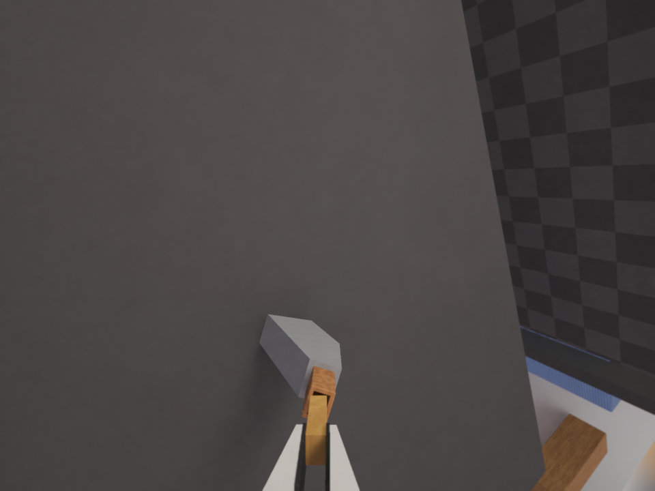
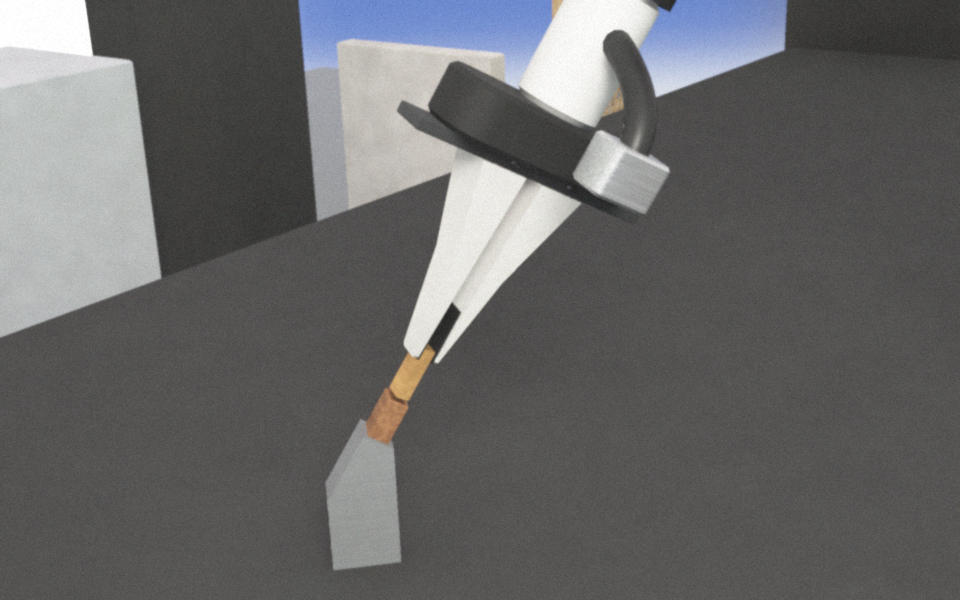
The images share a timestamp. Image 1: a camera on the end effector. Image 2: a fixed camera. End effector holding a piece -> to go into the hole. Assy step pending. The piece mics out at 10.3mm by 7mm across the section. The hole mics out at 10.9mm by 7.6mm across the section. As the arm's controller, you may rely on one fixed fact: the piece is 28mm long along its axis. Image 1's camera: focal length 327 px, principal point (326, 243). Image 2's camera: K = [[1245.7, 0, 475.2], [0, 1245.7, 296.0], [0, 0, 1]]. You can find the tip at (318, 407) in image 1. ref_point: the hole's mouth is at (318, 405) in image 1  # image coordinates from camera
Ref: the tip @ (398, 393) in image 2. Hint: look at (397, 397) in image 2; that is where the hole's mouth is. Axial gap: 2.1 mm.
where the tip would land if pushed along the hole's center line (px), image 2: (396, 397)
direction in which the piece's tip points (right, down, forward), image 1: [0.01, -0.01, 1.00]
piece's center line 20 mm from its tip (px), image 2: (417, 360)
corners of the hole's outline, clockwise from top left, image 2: (389, 390), (402, 395), (405, 404), (391, 399)
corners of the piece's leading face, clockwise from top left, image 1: (310, 395), (326, 395), (326, 419), (310, 419)
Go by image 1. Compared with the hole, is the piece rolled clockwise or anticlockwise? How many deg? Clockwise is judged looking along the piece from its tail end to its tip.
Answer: anticlockwise, 17 deg
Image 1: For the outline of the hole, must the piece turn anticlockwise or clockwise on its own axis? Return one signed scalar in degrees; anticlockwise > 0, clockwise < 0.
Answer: -17
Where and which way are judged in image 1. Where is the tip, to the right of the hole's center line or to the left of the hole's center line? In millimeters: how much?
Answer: 0 mm
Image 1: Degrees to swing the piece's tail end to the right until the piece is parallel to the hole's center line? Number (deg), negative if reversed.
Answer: 0
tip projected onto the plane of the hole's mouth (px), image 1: (318, 405)
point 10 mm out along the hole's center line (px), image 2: (406, 380)
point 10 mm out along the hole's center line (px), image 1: (317, 417)
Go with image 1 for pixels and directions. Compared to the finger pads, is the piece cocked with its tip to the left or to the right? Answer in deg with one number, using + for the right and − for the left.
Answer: 0
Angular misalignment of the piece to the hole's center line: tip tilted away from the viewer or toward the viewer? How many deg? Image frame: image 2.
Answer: 0 deg
